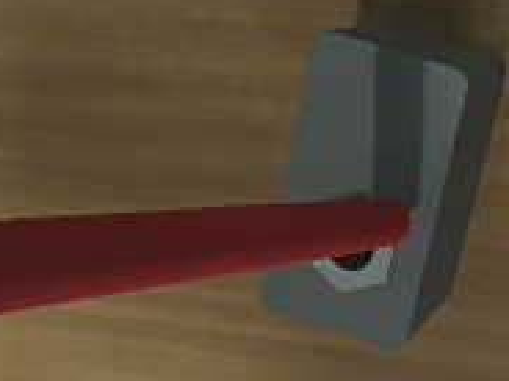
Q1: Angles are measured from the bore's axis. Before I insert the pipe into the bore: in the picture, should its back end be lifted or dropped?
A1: Dropped
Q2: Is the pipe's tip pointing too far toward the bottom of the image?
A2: Yes
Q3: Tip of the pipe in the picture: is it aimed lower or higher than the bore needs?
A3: lower
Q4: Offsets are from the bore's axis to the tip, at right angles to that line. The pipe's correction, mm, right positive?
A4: -7.0 mm
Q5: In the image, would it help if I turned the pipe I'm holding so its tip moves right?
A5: No
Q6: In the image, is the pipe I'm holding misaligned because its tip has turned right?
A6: Yes
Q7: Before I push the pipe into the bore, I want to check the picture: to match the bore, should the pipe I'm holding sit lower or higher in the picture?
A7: lower
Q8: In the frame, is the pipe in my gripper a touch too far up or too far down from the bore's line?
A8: up
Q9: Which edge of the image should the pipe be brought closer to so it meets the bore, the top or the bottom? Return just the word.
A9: bottom
